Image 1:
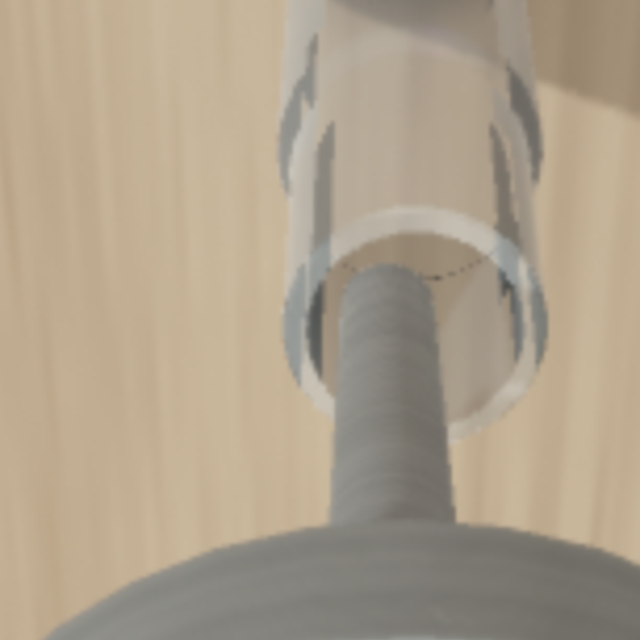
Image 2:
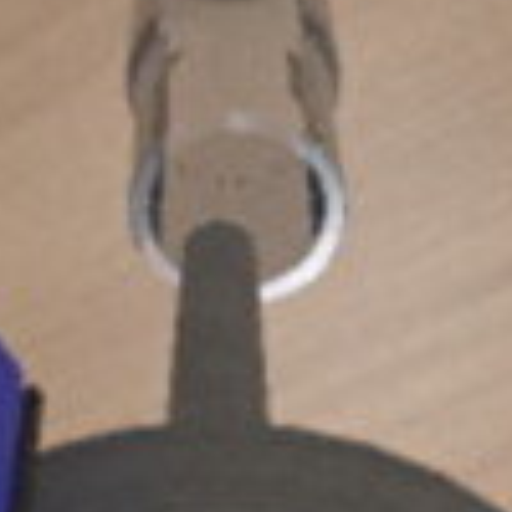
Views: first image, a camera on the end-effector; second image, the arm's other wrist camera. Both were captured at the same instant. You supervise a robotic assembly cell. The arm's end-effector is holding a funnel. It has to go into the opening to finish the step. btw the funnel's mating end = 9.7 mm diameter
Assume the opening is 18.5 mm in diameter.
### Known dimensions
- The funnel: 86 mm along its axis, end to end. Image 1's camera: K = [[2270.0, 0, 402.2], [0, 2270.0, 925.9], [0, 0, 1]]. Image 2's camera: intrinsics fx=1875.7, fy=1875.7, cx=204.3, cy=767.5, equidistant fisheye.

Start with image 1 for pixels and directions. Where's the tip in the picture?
(387, 306)
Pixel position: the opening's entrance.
(415, 334)
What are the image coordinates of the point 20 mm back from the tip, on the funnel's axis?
(390, 433)
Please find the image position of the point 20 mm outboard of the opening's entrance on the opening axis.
(418, 461)
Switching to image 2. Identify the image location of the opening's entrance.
(237, 211)
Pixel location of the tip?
(219, 253)
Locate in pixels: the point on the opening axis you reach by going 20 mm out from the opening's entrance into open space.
(240, 306)
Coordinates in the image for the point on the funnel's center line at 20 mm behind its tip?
(218, 352)
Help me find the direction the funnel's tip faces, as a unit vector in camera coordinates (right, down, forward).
[0.01, -0.69, 0.73]
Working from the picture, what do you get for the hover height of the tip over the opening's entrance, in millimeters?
2.0
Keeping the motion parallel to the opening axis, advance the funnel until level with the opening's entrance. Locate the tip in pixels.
(218, 244)
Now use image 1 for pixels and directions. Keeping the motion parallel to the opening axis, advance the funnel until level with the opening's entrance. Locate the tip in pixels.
(387, 294)
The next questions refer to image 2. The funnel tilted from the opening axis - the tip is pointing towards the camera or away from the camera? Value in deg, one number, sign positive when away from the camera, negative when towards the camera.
0
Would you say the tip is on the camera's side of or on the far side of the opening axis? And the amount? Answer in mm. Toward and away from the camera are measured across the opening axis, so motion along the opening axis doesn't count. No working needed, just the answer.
3.9 mm to the far side
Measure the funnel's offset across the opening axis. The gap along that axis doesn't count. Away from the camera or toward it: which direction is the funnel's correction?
Toward the camera.
